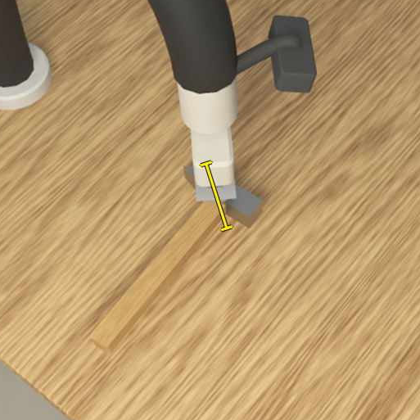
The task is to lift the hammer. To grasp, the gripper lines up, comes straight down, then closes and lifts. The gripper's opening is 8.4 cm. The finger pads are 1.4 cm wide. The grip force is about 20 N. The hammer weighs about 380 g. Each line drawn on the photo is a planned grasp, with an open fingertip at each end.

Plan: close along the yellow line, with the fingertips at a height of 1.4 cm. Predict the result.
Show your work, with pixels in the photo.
Open fingertips: (206, 163) and (226, 228)
Way in: clear.
The fingers overlap it by 1.0 cm from their tips.
They meet a corner or a slope.
That's too steep for friction to hold.
Answer: It slips out of the fingers as they lift.
